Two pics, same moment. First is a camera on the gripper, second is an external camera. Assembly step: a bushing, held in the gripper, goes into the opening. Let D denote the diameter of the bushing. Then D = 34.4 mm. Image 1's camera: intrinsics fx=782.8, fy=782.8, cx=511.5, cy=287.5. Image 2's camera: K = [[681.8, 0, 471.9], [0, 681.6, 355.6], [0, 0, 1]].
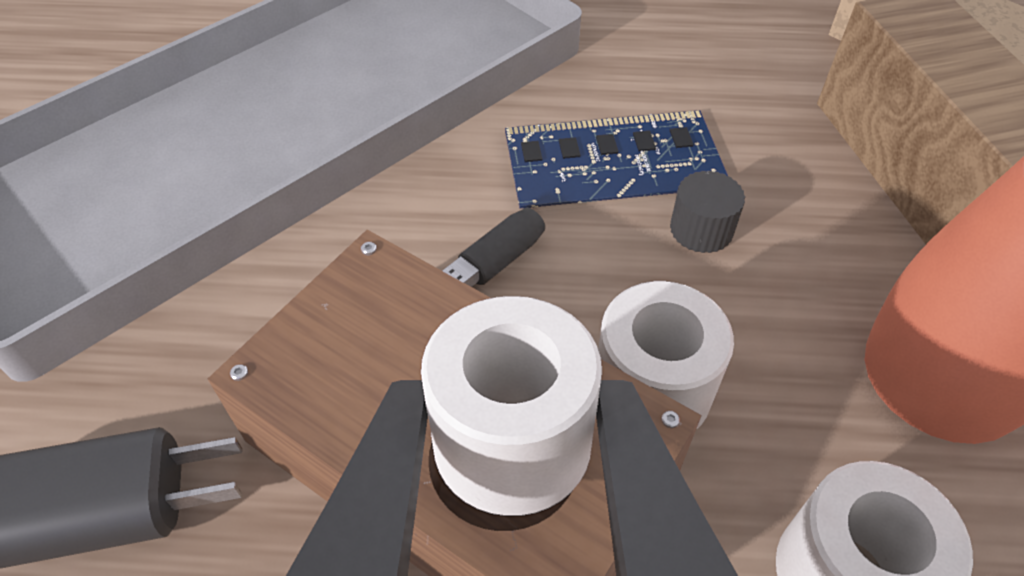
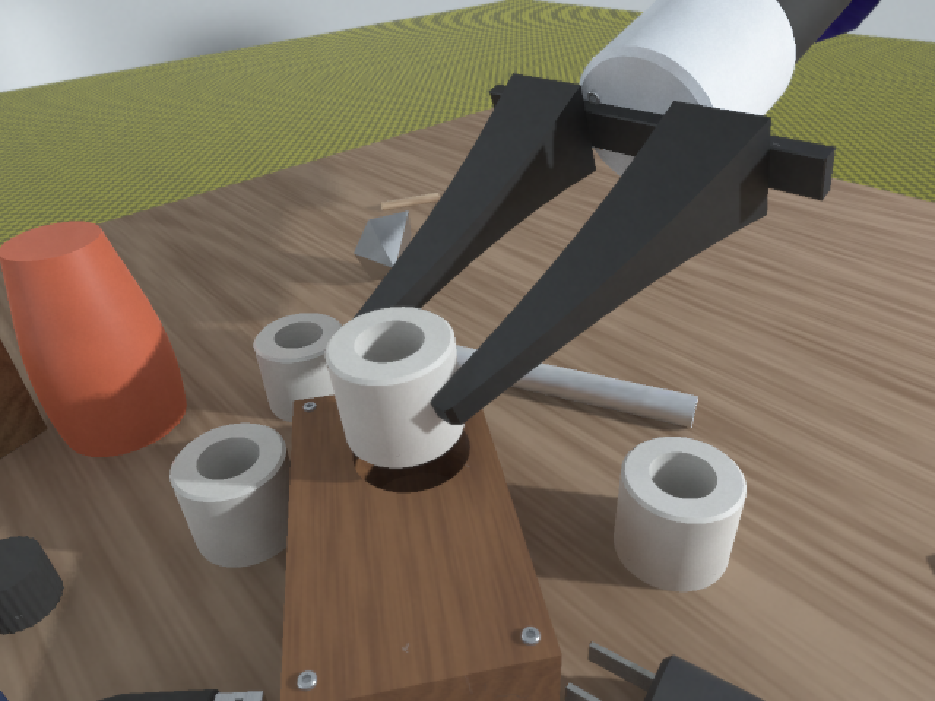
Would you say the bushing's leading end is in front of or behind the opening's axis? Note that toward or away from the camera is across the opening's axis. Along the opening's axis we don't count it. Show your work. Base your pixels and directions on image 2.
Image 2: lower end at (405, 424), opening at (411, 449)
Image 1: lower end at (512, 441), opening at (504, 457)
Let g be the gap along the axis, d the offset away from image 2's camera, and s the offset to the right in image 2
s ≈ -0.9 mm
In image 2 it looks 7.5 mm out along the axis: 0.74 g + 0.67 d = 7.5
In image 1 it looks 3.4 mm out along the axis: 0.43 g - 0.55 d - 0.71 s = 3.4
Solving: g = 8.6 mm, d = 1.7 mm
Answer: behind
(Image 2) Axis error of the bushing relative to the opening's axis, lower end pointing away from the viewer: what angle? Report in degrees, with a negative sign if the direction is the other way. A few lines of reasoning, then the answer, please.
If it were straight, the bushing would be seen about 50° from end-on
It's seen about 48° from end-on
Its back end leans 50 - 48 = 2° toward the viewer, so its lower end points away from the viewer
Answer: 2
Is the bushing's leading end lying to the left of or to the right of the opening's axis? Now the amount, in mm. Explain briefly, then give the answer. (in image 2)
Lower end at (405, 424), opening at (411, 449)
Gap along the axis ≈ 8.5 mm
Pushed straight in, it lands at (408, 446)
Its miss has a component of 3.1 px to the left
Scale that way ≈ 3.4 px/mm
Offset = 3.1 / 3.4 = 0.9 mm
Answer: 0.9 mm left
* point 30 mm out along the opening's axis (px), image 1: (502, 390)
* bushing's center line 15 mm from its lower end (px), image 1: (512, 404)
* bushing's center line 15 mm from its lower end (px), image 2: (397, 384)
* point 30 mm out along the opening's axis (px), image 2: (401, 367)
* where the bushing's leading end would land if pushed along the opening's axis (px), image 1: (512, 458)
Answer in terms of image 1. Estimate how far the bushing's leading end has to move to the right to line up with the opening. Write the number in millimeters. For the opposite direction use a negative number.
-1.9
